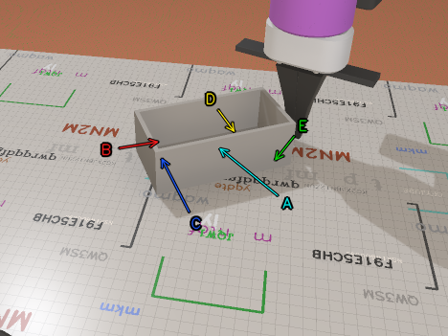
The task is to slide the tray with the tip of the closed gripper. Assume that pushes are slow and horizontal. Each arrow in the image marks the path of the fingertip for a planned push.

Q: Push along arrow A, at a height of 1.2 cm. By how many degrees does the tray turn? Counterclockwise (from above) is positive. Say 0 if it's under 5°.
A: 14
